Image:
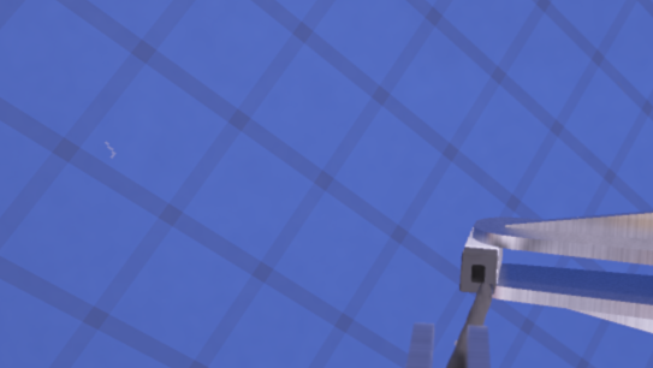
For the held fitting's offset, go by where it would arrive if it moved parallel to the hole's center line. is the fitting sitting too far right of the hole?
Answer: yes
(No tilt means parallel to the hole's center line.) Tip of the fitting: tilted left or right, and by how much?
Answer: Right by 2°
